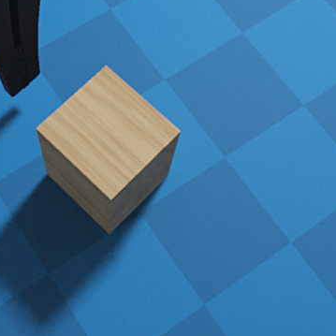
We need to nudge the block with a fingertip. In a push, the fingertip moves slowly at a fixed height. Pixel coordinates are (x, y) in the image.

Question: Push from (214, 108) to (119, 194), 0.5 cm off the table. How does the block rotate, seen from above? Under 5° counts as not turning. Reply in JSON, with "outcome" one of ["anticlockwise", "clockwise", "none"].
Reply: {"outcome": "clockwise"}
